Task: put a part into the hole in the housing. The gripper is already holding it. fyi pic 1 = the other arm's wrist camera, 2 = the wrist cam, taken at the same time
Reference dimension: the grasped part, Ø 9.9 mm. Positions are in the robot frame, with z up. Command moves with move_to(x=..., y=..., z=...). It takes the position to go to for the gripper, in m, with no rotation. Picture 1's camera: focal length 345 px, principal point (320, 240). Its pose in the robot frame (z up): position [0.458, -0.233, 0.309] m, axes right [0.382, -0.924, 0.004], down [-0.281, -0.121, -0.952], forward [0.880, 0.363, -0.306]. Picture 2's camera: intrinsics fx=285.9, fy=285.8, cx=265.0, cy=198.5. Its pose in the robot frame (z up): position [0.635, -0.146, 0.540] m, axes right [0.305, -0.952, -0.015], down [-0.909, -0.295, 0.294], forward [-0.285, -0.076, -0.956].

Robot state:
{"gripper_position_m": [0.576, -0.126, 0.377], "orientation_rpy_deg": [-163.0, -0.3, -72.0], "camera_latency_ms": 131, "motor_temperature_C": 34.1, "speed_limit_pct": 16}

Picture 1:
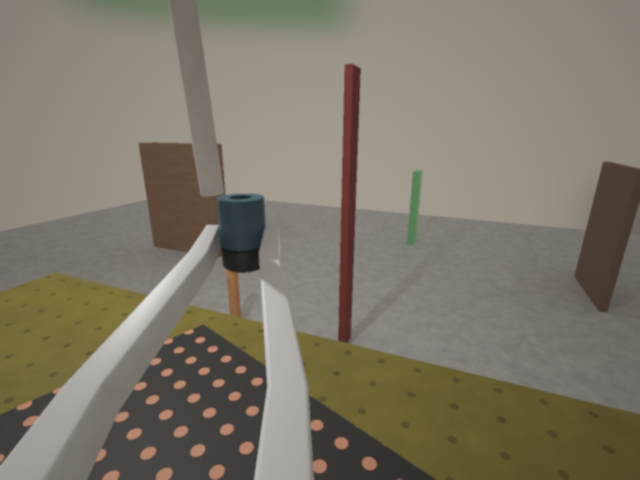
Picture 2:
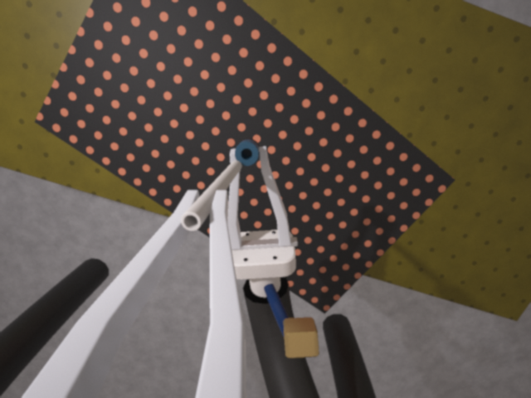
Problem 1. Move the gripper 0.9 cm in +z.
move_to(x=0.576, y=-0.126, z=0.386)

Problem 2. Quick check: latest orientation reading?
[-163.0, -0.3, -72.0]
